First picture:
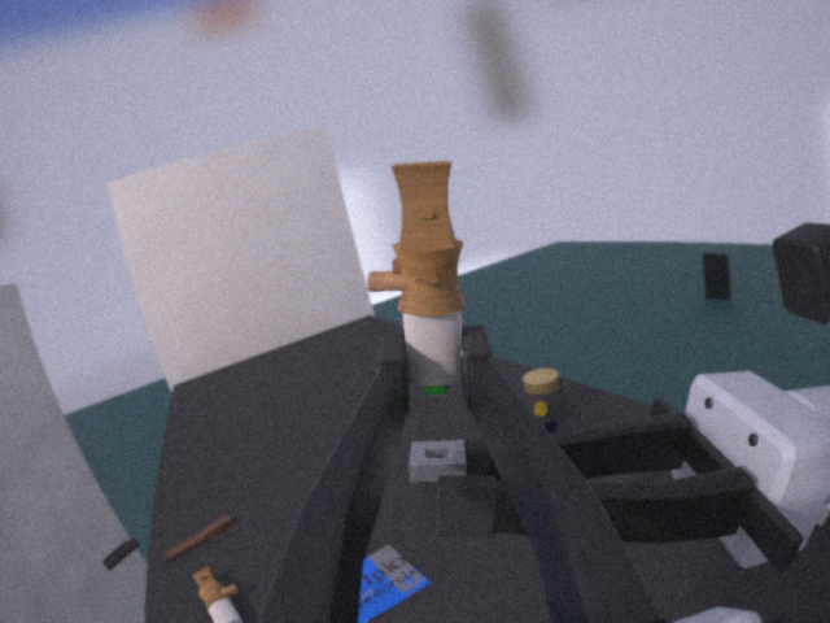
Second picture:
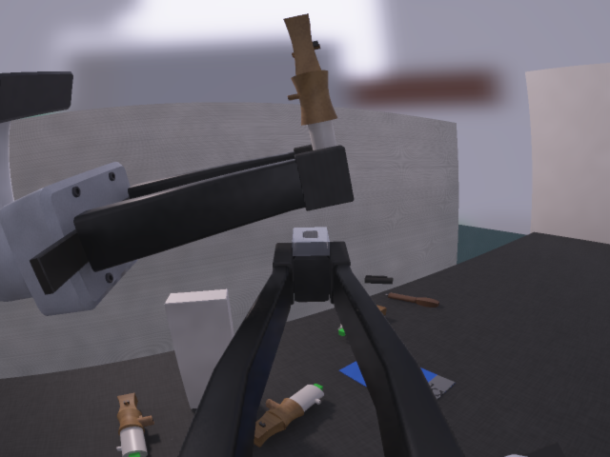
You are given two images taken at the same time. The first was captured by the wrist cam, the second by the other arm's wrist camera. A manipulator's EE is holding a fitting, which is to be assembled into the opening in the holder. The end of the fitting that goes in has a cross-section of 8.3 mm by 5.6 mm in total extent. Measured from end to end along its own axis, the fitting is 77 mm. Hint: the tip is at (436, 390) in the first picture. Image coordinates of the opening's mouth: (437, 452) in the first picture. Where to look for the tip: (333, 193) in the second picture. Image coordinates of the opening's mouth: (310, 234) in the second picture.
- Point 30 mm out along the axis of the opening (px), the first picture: (432, 372)
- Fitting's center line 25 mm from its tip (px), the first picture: (432, 326)
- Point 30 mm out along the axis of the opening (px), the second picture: (309, 169)
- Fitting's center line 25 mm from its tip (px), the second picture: (322, 137)
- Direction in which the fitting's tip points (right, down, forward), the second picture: [0.21, 0.92, 0.34]
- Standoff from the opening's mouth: 18.9 mm
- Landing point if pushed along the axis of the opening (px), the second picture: (333, 234)
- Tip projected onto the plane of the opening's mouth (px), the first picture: (439, 437)
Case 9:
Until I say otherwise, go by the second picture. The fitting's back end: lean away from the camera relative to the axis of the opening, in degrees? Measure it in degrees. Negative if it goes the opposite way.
-0.9
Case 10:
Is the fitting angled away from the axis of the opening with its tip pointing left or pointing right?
Right
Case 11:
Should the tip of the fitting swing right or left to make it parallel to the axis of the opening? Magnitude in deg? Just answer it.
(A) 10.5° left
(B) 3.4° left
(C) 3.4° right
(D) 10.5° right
A
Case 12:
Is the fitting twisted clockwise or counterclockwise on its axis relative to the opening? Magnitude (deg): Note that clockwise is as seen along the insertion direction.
3.8° clockwise
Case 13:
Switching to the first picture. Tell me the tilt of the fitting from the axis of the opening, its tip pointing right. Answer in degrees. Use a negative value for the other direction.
0.0
